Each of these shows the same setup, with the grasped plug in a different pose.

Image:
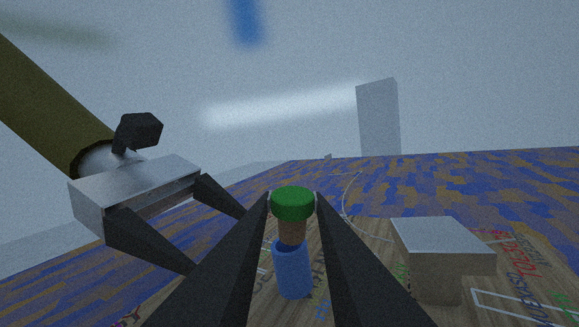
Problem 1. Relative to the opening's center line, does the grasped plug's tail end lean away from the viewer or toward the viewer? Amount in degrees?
toward, 8 degrees
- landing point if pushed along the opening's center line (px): (294, 248)

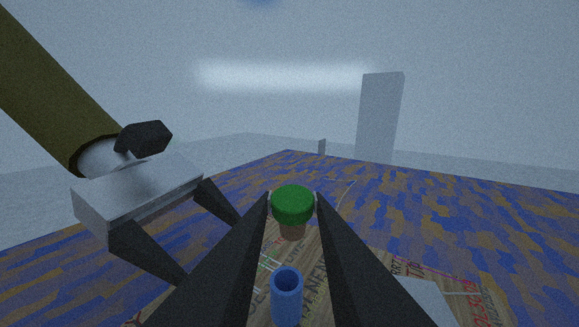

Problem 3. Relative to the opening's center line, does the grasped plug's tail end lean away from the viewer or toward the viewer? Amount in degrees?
toward, 14 degrees
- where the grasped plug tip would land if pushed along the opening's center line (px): (291, 280)

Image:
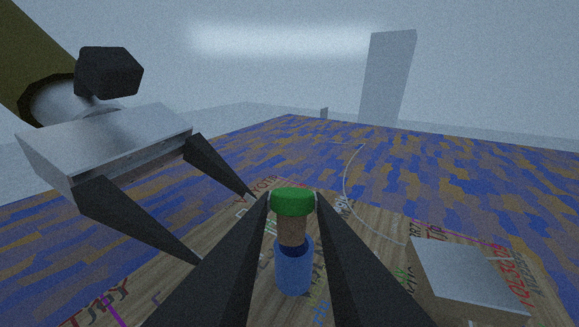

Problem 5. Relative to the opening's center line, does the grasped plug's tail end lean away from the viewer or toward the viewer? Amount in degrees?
away, 21 degrees
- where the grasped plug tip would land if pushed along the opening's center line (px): (290, 244)

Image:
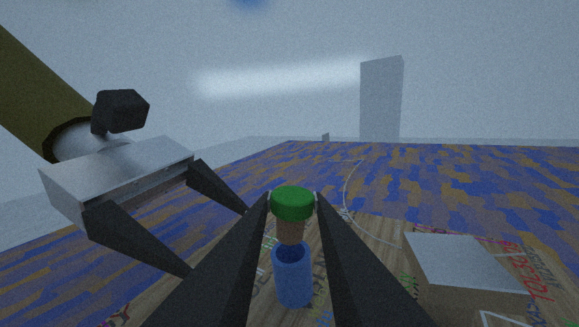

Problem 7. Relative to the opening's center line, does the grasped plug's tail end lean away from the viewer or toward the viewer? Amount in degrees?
toward, 1 degree
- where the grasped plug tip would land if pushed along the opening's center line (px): (290, 245)

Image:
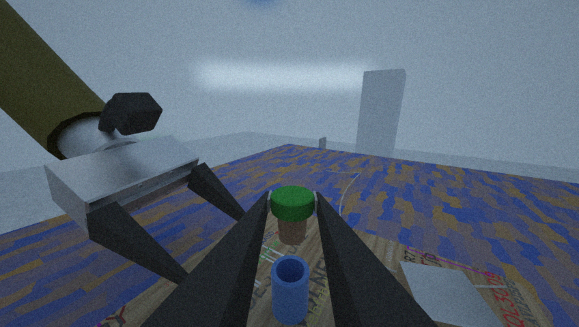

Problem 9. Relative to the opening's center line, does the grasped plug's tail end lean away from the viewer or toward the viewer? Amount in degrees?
0 degrees
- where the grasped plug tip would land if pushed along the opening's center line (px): (291, 263)

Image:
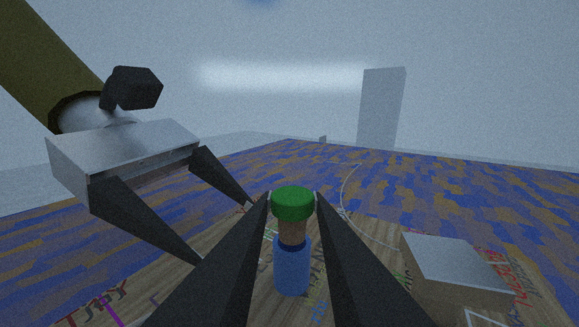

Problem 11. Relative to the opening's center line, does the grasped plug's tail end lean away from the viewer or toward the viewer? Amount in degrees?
0 degrees
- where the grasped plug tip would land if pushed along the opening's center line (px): (291, 241)

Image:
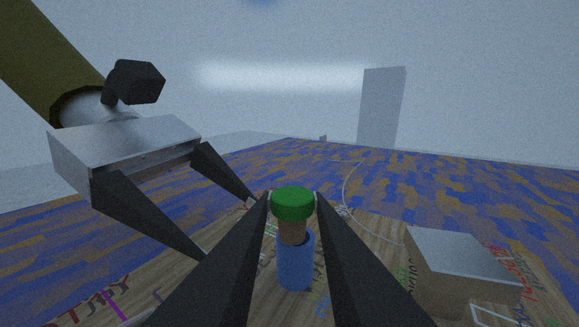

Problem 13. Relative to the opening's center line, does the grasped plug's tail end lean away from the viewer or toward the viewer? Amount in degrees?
0 degrees
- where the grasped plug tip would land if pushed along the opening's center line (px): (291, 236)

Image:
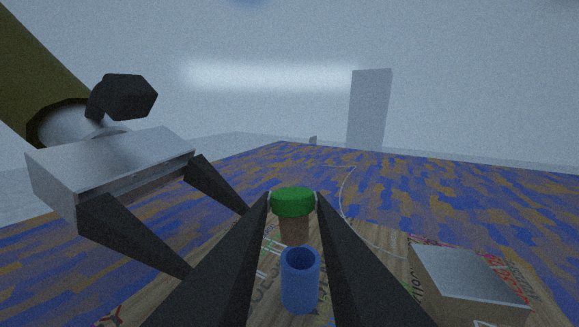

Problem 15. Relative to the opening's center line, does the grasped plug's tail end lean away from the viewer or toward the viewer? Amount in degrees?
away, 10 degrees
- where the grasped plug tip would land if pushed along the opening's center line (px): (294, 255)
